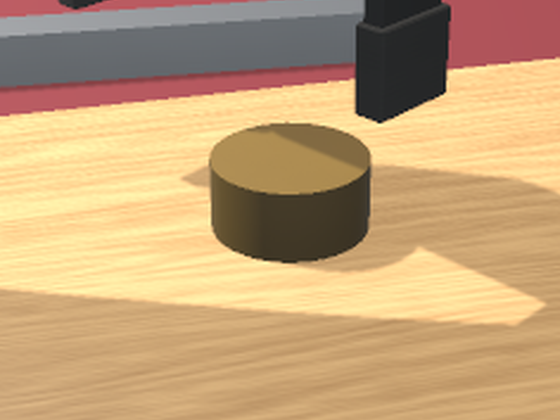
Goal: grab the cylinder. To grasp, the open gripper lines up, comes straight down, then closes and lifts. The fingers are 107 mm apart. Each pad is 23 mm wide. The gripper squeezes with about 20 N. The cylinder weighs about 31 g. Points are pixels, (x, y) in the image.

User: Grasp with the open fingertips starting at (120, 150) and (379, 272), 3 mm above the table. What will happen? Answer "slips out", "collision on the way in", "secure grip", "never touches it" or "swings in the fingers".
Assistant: secure grip
